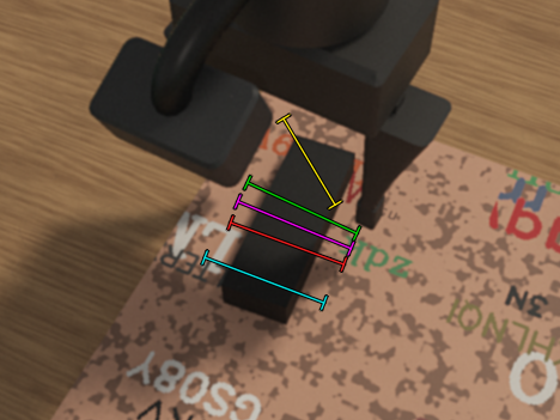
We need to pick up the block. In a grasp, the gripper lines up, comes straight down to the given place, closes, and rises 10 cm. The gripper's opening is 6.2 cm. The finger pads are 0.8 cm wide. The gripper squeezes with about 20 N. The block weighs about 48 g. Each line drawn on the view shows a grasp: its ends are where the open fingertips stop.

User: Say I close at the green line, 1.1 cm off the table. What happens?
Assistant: It's held firmly, and lifts cleanly.
